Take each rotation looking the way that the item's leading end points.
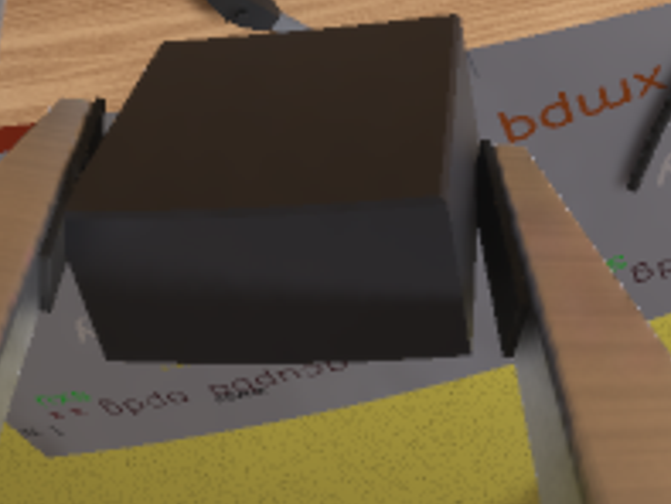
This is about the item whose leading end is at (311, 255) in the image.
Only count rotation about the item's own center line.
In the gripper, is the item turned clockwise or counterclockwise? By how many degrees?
Clockwise, 8.6°
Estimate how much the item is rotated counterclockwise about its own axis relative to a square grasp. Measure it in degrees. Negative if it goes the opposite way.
-8.6
